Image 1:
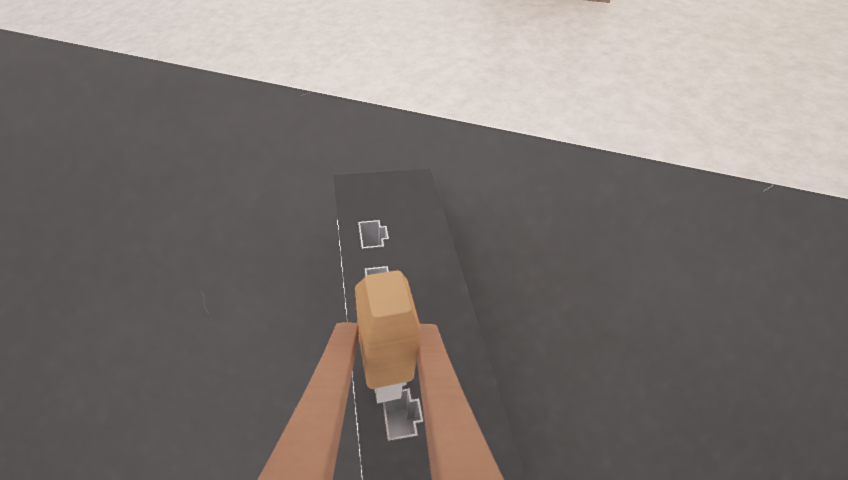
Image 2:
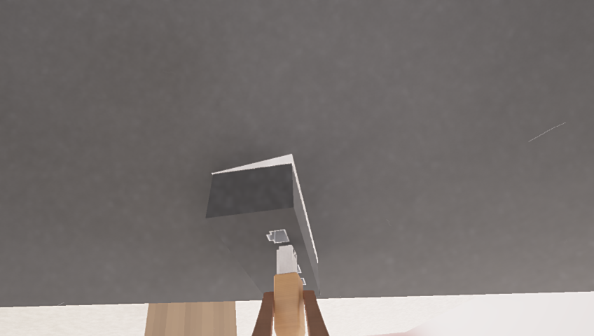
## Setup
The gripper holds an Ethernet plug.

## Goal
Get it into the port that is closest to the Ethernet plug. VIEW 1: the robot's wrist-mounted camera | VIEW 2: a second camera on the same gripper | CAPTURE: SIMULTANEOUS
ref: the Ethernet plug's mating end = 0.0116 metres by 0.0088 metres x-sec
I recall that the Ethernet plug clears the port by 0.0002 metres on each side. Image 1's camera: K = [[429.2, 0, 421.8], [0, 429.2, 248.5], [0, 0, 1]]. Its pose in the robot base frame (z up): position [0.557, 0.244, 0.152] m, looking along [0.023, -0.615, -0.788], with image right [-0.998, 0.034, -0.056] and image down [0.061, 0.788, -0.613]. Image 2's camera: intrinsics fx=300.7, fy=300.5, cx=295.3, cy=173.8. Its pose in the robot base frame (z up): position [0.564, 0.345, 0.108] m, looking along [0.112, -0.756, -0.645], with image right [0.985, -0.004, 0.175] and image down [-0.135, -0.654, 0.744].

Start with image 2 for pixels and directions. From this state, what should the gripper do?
Twist the Ethernet plug 3 degrees clockwise, as seen from its tail end. Move the Ethernet plug 4.2 mm left and 7.6 mm closer to the camera. Then slide it straight in.
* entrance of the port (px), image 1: [399, 413]
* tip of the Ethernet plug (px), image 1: [385, 380]
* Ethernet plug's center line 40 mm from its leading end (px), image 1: [387, 305]
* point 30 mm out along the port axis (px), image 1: [403, 368]
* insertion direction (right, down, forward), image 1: [-0.08, 0.63, 0.77]
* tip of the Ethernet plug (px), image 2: [288, 250]
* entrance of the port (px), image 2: [279, 236]
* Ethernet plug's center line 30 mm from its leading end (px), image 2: [289, 310]
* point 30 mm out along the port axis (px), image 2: [280, 296]
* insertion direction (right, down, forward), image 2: [-0.04, -0.77, 0.64]
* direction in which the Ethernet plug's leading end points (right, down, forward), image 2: [-0.04, -0.77, 0.64]
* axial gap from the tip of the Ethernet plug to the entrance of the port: 4.1 mm
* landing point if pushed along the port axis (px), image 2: [287, 243]
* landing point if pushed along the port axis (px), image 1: [384, 386]
